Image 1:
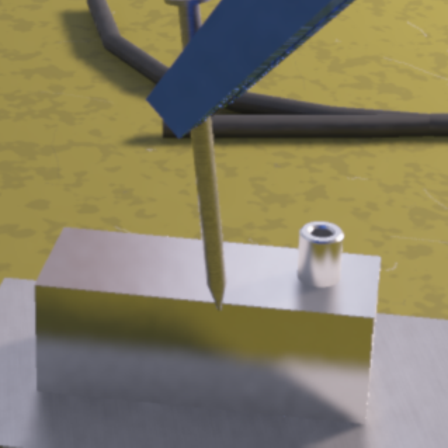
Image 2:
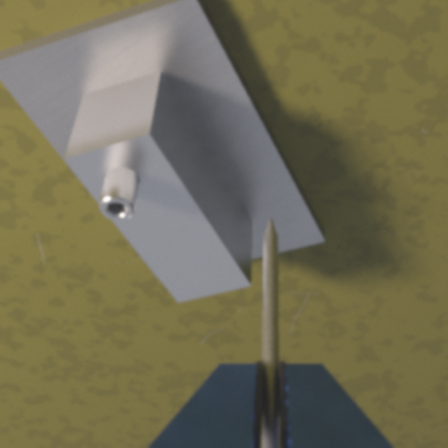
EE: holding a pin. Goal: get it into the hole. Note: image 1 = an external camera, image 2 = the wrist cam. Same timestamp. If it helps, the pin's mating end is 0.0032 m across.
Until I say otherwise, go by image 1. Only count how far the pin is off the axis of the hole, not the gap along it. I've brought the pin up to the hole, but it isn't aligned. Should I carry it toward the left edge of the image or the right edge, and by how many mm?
The right edge, 16.5 mm

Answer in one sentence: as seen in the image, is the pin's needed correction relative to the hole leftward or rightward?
Its needed correction is rightward.

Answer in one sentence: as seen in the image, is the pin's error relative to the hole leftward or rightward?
Its error is leftward.

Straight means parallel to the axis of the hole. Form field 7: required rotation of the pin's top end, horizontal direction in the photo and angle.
Right, 7°

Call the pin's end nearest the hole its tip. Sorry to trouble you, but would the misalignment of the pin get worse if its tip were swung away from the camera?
No

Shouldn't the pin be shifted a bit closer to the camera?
No

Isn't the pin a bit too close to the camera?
Yes
